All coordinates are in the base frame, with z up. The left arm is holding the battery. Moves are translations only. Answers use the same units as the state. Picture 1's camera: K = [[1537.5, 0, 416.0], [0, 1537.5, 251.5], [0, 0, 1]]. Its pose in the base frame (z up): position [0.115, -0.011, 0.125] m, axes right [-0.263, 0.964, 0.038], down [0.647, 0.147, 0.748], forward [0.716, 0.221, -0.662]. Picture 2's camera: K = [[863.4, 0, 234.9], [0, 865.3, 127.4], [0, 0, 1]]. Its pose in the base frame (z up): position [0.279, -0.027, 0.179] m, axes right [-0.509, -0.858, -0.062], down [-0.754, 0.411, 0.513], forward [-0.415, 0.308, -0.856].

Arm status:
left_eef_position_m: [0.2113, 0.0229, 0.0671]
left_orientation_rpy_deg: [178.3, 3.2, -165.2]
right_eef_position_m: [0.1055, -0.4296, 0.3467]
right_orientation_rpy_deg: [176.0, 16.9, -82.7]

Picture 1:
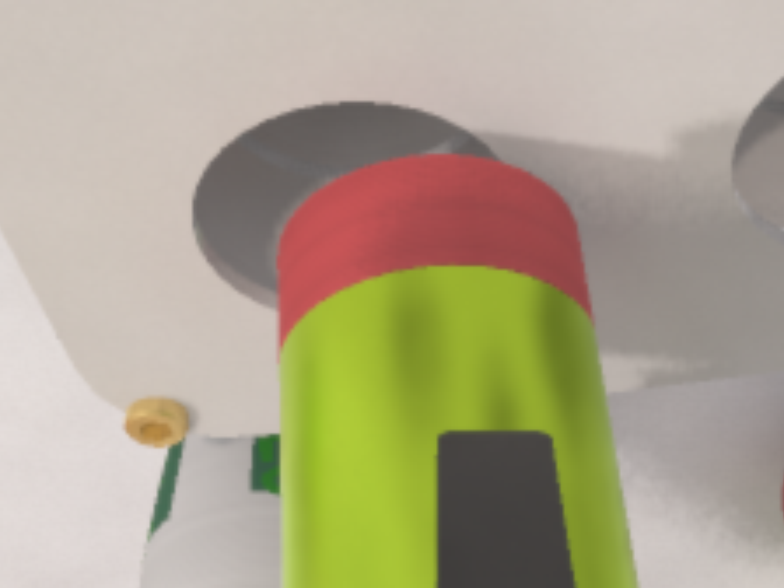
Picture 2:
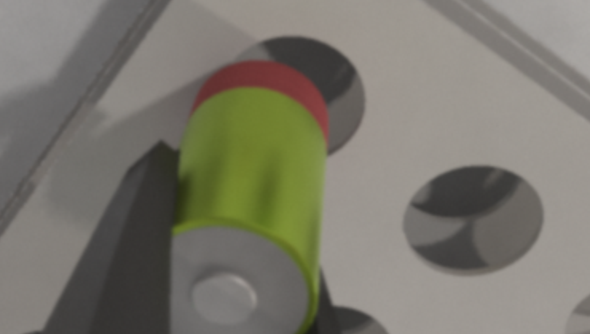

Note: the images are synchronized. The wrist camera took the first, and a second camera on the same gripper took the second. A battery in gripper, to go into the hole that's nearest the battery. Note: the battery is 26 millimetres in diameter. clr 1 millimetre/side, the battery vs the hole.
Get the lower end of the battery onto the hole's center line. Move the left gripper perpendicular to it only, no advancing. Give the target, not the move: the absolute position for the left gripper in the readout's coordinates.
[0.2110, 0.0164, 0.0671]
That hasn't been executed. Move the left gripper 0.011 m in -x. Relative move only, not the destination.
[-0.0110, 0.0000, 0.0000]
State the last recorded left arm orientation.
[178.3, 3.2, -165.2]
